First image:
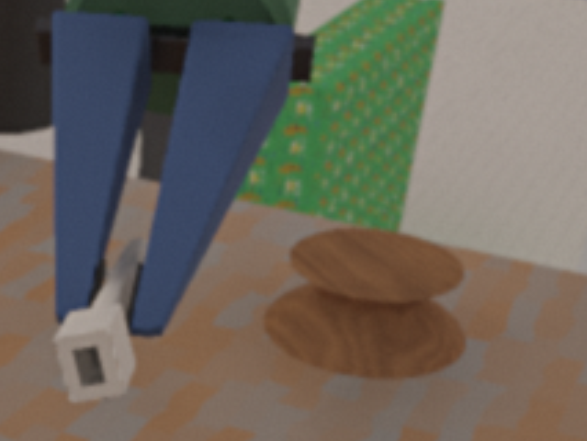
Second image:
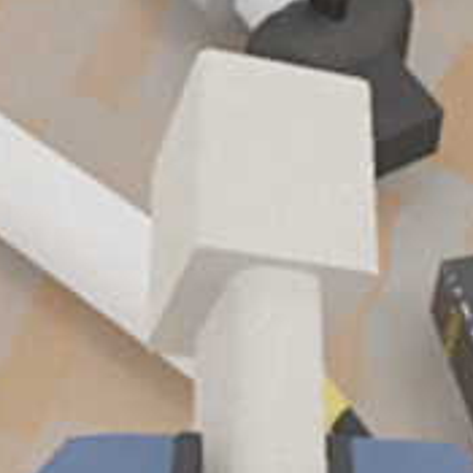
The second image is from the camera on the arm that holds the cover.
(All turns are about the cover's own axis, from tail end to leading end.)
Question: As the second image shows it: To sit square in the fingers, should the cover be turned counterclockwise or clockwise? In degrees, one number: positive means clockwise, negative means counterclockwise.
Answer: -17

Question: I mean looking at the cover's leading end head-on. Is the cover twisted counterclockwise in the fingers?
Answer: yes

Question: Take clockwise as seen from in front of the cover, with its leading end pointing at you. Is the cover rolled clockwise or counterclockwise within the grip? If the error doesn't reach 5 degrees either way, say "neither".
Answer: counterclockwise
